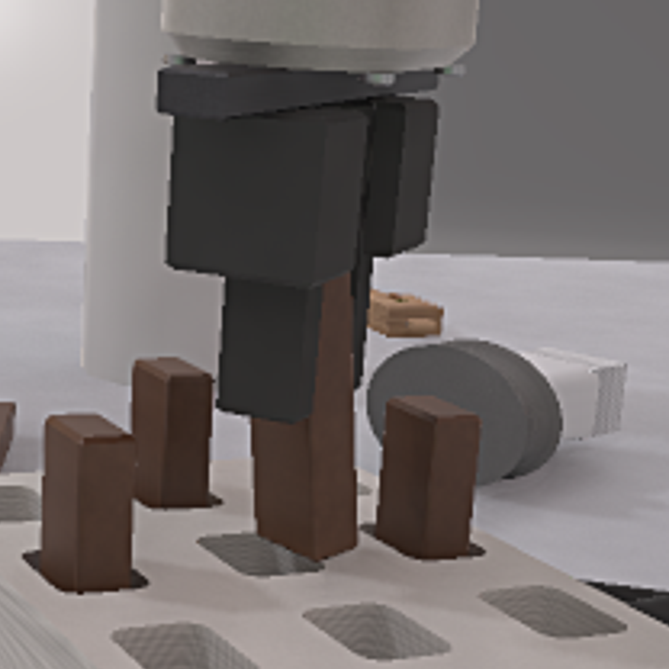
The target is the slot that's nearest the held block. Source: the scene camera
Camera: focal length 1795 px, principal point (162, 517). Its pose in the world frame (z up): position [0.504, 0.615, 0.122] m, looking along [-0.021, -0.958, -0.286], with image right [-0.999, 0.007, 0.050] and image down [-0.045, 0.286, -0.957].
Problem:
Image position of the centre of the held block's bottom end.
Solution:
(306, 544)
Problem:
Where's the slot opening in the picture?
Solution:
(259, 553)
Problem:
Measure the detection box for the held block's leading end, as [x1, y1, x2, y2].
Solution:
[261, 525, 352, 563]
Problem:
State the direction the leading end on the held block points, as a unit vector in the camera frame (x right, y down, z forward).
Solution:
[0.07, 0.93, 0.37]
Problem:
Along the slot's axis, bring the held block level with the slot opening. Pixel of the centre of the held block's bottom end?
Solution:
(305, 552)
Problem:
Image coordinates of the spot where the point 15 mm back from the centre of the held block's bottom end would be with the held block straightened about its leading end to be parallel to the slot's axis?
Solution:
(313, 456)
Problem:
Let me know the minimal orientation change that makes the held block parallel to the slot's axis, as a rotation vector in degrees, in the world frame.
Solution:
[5, -7, 0]
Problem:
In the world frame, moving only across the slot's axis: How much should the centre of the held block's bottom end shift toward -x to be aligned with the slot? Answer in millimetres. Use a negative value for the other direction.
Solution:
-7.7
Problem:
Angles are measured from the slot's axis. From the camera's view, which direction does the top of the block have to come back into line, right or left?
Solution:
Right
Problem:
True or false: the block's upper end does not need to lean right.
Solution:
false
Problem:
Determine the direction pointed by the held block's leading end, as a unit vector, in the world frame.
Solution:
[-0.12, -0.09, -0.99]
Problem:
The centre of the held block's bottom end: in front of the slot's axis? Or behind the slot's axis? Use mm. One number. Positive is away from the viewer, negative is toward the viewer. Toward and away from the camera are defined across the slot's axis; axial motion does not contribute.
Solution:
+2.7
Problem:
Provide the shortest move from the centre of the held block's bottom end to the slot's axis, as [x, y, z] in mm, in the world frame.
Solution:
[7.7, 1.9, 0.0]
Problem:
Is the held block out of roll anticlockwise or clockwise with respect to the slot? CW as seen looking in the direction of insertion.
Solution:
anticlockwise
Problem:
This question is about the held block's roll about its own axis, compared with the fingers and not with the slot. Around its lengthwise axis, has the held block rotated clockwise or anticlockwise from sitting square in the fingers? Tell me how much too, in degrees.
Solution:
29 deg clockwise
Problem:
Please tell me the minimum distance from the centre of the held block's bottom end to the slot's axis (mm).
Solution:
8.0
